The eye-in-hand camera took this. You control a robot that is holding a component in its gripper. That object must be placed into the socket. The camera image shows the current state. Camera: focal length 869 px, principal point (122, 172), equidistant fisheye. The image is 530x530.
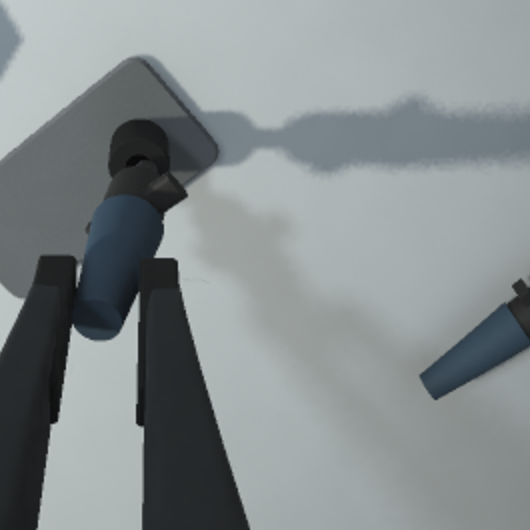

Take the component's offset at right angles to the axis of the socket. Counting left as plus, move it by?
1.7 mm
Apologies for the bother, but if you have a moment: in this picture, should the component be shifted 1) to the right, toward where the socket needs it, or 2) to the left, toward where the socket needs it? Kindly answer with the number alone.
2
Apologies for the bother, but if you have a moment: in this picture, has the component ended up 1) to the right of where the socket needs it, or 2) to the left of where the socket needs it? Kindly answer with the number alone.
1
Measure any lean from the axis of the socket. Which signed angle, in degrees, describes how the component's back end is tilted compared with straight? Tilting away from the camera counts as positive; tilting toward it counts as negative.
+4°
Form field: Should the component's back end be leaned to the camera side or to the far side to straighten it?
The back end should be leaned 4° to the camera side.
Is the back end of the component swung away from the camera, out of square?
Yes
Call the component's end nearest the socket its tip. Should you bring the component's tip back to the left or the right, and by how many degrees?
The left, 8°
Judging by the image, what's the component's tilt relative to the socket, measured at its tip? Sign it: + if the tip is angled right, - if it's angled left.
8°
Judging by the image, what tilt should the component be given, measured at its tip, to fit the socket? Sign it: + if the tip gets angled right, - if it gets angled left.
-8°
